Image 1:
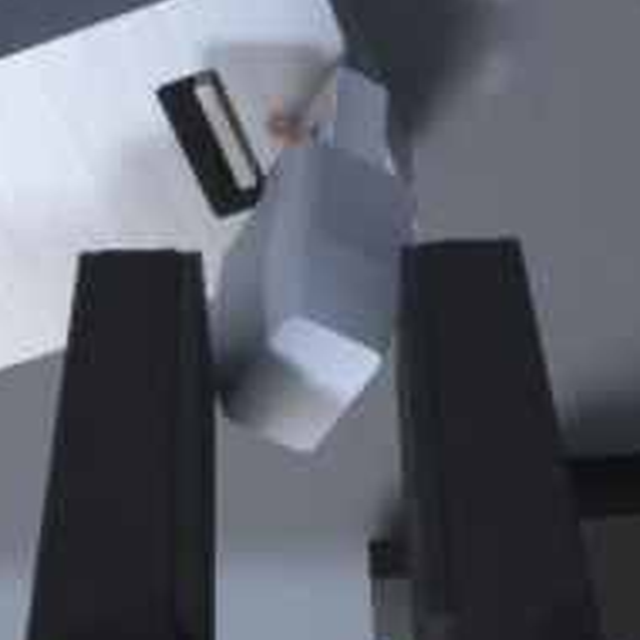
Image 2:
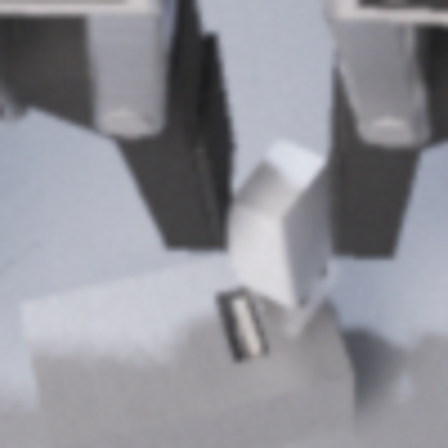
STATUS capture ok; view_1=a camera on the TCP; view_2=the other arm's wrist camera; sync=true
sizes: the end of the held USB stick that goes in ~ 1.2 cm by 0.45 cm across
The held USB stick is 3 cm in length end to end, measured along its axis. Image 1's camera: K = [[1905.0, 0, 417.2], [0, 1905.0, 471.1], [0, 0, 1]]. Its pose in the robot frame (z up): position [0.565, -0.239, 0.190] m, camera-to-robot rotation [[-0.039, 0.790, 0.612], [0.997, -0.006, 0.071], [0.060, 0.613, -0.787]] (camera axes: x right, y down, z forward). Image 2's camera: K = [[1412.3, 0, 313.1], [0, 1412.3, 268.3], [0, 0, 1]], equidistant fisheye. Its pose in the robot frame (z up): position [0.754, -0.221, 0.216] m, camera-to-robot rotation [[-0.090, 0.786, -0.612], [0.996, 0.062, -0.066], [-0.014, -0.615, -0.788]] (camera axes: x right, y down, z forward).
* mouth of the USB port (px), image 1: [215, 145]
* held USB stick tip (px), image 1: [326, 131]
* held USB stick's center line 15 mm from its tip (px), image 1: [314, 249]
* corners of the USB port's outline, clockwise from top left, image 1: [152, 88], [214, 66], [275, 200], [216, 220]
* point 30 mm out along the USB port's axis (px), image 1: [204, 358]
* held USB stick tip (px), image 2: [304, 301]
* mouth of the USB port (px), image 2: [241, 323]
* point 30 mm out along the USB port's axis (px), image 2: [228, 184]
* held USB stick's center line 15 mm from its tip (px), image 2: [292, 244]
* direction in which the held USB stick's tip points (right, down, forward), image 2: [0.10, 0.52, 0.85]
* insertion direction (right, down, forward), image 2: [0.01, 0.62, 0.79]
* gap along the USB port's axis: 2.6 mm
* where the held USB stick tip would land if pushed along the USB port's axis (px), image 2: [304, 312]
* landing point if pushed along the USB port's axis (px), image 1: [325, 115]
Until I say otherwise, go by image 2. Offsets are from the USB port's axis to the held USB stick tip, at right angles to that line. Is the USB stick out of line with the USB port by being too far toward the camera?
No
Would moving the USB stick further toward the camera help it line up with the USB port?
Yes
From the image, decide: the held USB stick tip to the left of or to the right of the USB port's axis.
right
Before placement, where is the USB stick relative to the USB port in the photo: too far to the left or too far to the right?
It's too far to the right.
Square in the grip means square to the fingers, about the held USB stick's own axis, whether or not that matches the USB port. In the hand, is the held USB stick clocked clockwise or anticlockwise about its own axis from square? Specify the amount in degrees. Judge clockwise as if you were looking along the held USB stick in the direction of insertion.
clockwise, 30°
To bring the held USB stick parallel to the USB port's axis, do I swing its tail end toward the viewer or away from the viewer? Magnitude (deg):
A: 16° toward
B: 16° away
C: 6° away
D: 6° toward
C
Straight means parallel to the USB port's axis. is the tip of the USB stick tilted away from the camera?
yes
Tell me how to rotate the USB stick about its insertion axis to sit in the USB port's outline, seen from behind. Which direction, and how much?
Counterclockwise, 50 degrees
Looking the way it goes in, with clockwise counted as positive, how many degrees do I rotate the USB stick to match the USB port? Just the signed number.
-50
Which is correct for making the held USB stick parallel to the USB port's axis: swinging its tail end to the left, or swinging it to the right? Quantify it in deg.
right, 5°
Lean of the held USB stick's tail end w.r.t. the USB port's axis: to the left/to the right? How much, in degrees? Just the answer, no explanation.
left, 5°
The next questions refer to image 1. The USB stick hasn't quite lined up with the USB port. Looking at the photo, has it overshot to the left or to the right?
It has overshot to the right.
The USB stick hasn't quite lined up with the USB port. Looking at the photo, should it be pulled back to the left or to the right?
It should be pulled back to the left.
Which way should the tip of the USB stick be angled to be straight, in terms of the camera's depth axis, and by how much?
Away from the camera, 7°
